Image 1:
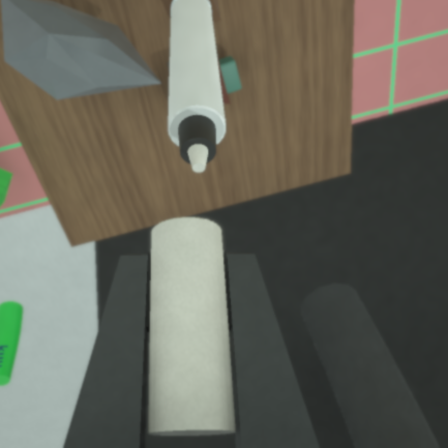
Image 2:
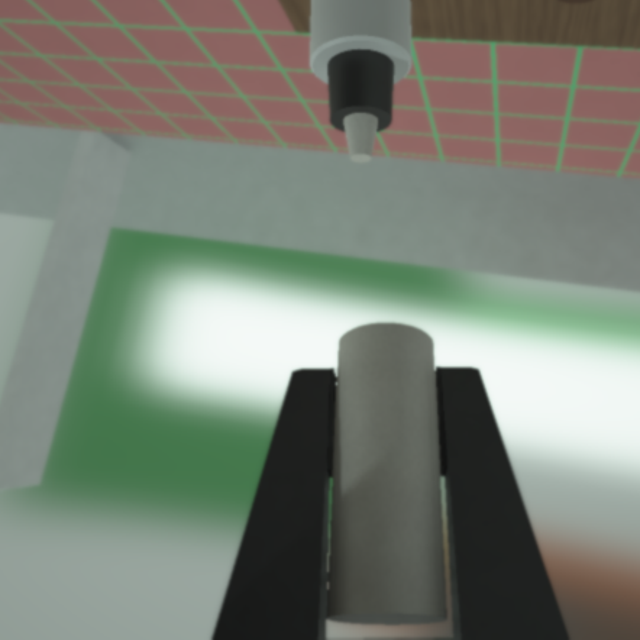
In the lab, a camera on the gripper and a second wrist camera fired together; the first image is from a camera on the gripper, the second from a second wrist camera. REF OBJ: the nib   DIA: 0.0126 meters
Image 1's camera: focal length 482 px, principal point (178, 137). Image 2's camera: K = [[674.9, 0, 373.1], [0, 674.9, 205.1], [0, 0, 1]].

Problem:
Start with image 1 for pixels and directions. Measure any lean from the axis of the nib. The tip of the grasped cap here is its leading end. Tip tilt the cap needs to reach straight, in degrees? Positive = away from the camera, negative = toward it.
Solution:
+17°
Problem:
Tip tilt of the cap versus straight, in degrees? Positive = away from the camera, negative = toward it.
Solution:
-17°
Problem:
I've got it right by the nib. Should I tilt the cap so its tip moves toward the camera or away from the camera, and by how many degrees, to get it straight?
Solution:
Tip away from the camera, 17°
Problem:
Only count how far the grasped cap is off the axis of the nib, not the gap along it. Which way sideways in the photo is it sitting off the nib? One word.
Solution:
left
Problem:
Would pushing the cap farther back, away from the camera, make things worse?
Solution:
No
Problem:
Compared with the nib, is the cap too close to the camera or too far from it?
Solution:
Too close
